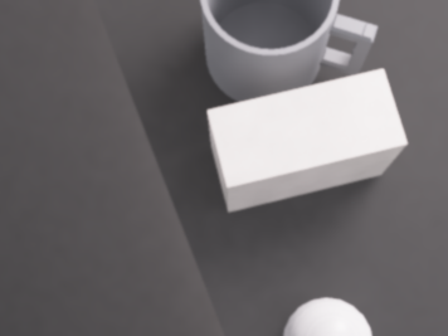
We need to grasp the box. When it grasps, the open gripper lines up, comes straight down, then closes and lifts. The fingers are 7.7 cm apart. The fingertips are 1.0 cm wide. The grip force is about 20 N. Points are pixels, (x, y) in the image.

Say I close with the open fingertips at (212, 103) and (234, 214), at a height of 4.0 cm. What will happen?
It's held firmly, and lifts cleanly.
